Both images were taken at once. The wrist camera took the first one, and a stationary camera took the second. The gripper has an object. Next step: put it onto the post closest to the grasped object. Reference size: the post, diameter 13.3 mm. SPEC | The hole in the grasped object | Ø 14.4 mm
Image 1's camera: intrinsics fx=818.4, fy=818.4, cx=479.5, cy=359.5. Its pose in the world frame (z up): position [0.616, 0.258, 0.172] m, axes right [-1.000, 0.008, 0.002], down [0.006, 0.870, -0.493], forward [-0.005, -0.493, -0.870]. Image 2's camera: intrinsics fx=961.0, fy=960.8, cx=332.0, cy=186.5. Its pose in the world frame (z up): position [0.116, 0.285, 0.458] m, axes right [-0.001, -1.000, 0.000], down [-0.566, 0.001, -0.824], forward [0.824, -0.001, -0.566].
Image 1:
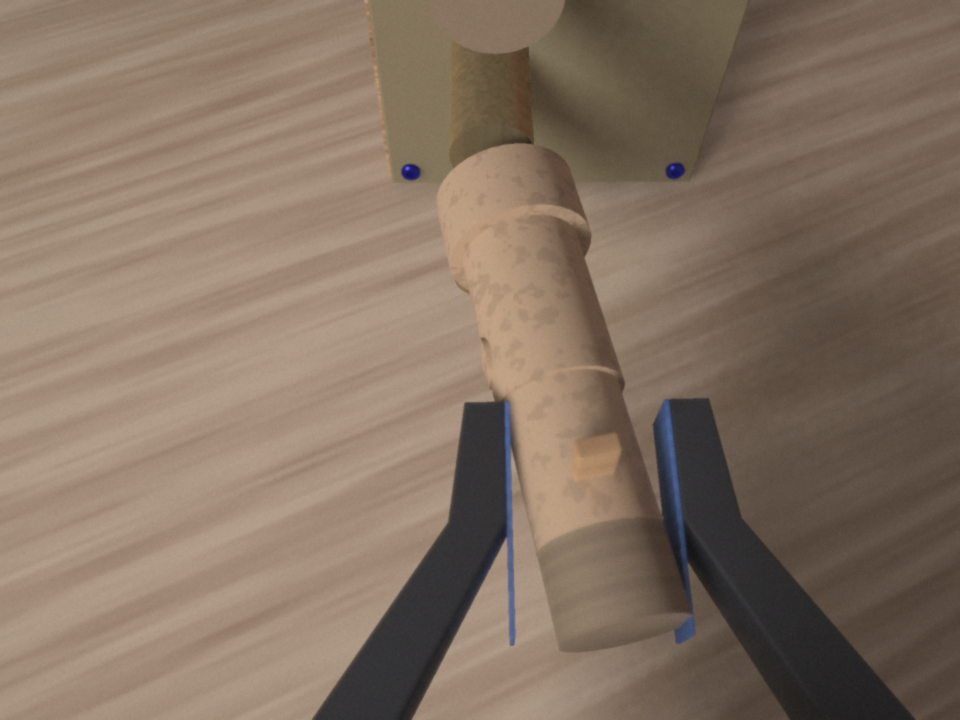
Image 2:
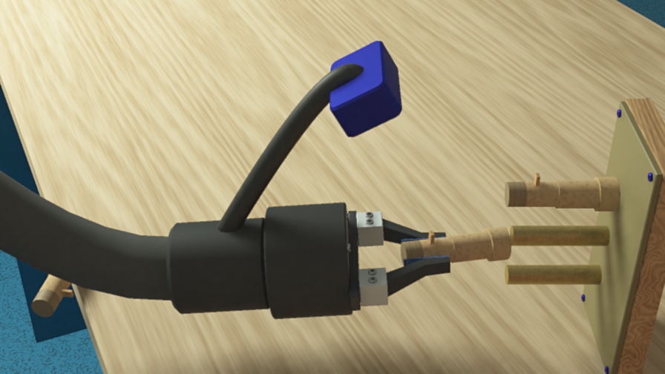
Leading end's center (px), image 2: [505, 242]
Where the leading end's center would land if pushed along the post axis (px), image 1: [503, 175]
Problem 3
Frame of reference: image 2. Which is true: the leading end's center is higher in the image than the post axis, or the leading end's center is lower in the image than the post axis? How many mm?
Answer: 4.7 mm lower
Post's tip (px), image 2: [511, 235]
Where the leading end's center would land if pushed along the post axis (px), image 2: [511, 242]
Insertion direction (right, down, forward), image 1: [-0.01, -0.87, 0.49]
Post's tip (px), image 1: [491, 155]
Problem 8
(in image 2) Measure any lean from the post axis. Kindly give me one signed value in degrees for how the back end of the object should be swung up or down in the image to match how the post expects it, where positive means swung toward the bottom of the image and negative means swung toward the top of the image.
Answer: -6.2°
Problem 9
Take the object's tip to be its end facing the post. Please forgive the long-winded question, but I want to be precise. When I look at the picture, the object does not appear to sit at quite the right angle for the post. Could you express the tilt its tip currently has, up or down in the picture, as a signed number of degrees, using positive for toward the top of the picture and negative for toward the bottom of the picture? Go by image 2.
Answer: +6.2°
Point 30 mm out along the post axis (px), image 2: [465, 235]
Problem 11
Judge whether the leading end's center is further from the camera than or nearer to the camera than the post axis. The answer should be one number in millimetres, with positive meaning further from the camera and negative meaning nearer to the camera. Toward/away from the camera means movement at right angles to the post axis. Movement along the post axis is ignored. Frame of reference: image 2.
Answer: 1.2
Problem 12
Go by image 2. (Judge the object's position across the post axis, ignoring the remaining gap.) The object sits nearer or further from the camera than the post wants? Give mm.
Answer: Further, 1.2 mm.
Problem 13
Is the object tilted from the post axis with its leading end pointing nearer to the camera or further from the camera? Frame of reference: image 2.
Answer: Further
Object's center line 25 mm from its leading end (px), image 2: [468, 247]
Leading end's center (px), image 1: [504, 193]
